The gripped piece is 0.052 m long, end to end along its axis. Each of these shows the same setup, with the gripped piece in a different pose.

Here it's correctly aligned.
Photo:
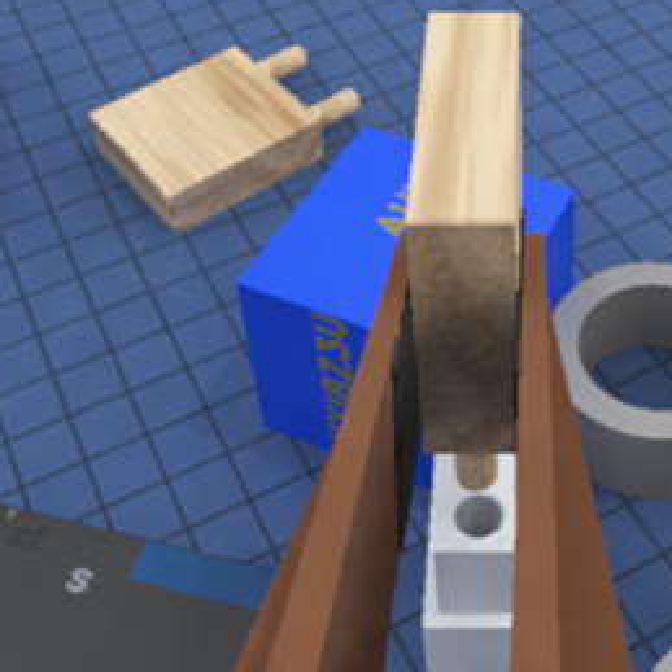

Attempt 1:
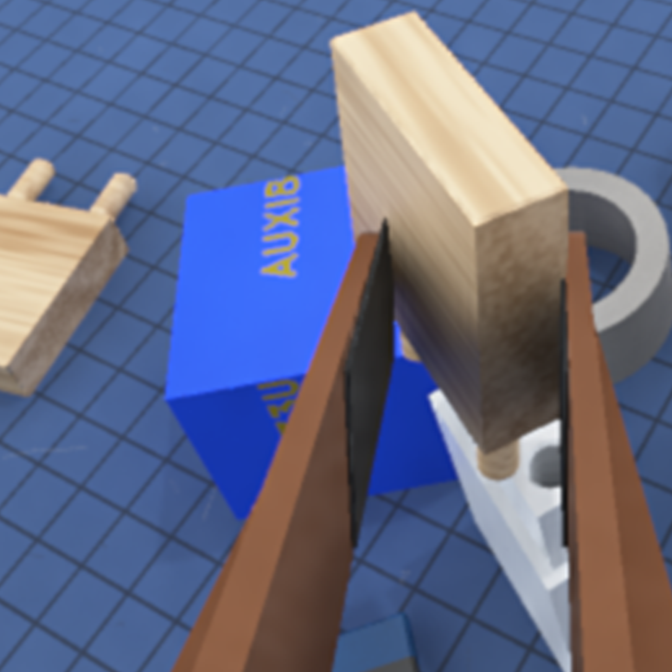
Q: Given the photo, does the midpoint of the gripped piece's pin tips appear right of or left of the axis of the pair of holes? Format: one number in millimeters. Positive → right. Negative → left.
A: -7
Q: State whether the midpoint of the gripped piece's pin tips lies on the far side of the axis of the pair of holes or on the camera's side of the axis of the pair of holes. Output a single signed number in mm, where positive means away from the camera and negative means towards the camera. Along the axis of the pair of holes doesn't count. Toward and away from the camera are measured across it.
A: -2
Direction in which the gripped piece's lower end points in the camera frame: [0.00, 0.80, 0.60]

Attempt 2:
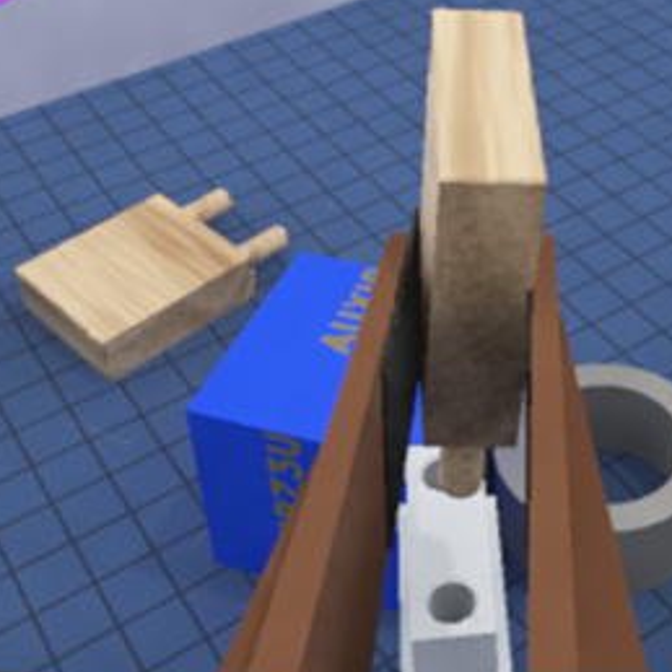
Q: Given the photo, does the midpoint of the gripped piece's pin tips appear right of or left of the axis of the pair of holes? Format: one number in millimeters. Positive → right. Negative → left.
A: 2
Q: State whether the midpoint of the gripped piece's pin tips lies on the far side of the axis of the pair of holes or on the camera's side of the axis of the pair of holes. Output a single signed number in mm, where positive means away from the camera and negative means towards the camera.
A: 0
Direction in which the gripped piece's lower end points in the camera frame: [-0.09, 0.87, 0.49]

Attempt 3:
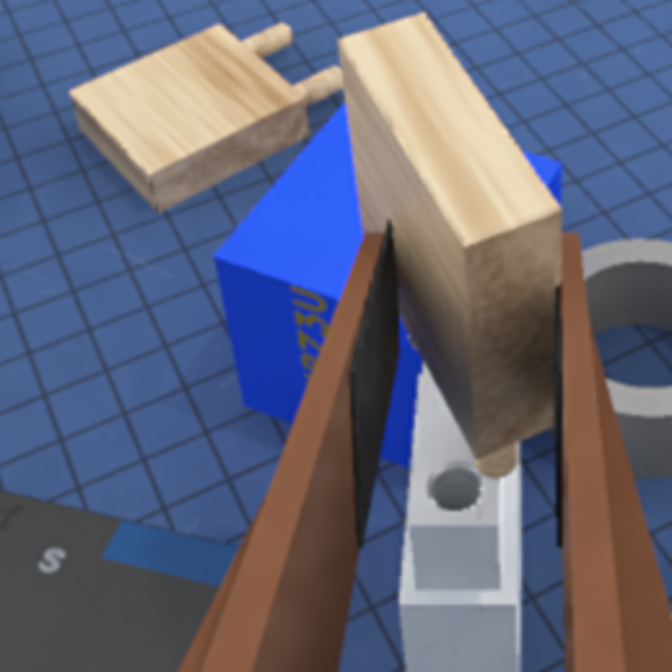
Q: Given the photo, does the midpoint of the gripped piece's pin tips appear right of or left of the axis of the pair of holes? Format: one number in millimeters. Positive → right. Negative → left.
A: 0
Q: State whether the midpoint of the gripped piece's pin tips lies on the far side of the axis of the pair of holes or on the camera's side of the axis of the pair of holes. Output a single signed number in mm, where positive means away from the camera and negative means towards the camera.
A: 2
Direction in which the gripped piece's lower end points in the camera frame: [0.00, 0.77, 0.64]
